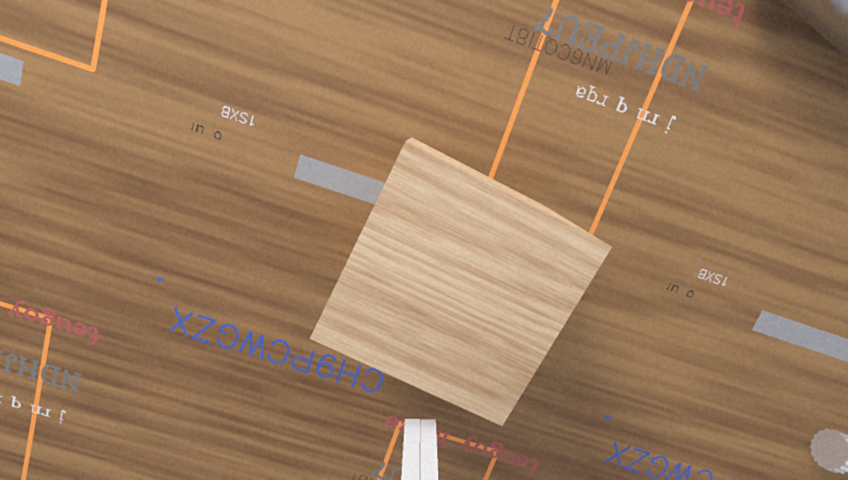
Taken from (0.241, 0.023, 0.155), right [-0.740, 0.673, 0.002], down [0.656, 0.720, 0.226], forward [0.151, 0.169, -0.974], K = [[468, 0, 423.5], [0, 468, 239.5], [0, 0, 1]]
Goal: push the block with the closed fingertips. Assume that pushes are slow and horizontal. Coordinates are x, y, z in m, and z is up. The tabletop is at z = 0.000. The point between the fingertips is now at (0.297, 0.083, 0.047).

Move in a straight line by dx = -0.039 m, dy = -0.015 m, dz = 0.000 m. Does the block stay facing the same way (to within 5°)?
No

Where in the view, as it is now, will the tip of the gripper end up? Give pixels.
(495, 320)

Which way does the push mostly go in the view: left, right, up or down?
up
